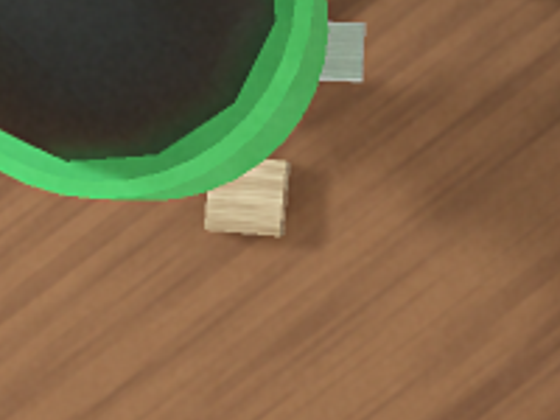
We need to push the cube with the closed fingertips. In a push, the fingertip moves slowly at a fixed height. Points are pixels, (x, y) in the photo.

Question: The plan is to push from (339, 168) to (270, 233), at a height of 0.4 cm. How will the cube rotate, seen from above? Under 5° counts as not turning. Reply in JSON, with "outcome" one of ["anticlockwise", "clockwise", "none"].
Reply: {"outcome": "clockwise"}
